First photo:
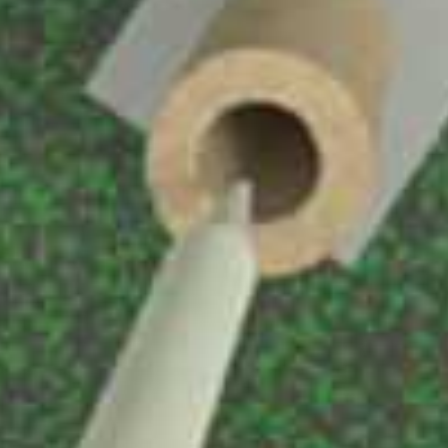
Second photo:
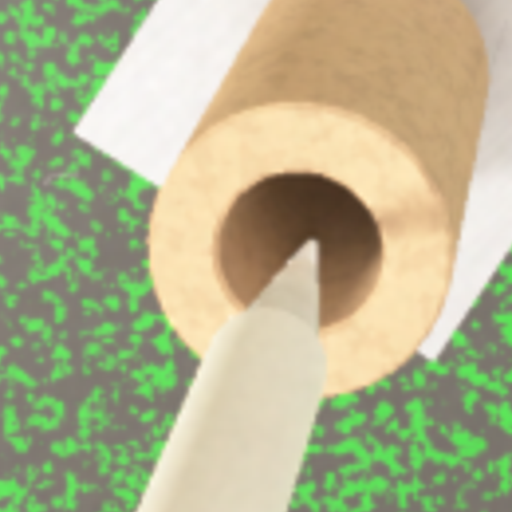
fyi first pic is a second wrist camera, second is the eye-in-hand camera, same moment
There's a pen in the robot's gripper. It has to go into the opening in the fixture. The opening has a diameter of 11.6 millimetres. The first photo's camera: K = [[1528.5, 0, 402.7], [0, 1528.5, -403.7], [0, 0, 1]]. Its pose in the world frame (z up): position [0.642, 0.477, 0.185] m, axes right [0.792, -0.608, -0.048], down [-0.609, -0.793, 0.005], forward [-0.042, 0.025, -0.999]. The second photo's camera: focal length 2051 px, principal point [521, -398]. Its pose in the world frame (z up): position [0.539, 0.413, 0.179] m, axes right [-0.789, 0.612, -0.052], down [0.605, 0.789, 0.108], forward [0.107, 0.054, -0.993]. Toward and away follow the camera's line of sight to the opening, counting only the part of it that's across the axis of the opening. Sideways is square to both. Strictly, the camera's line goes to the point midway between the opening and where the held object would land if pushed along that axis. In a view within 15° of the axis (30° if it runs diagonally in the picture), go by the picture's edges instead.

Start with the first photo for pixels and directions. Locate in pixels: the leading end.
[243, 184]
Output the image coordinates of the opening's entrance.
[257, 163]
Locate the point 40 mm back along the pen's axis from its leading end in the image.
[151, 422]
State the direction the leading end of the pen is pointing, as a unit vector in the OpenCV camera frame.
[0.05, -0.01, 1.00]
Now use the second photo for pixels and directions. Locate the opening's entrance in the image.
[299, 253]
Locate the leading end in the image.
[311, 245]
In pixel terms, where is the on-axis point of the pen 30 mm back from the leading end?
[225, 478]
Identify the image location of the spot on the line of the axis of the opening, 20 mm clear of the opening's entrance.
[246, 395]
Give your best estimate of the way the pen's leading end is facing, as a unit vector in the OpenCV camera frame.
[0.05, -0.11, 0.99]
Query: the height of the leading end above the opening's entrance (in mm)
1.6 mm
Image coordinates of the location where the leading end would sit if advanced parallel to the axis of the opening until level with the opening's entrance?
[315, 235]
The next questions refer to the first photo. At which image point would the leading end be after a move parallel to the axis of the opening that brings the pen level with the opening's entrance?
[246, 177]
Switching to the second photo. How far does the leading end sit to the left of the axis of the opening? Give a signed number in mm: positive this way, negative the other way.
-0.6
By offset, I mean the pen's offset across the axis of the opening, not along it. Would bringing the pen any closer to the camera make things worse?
Yes
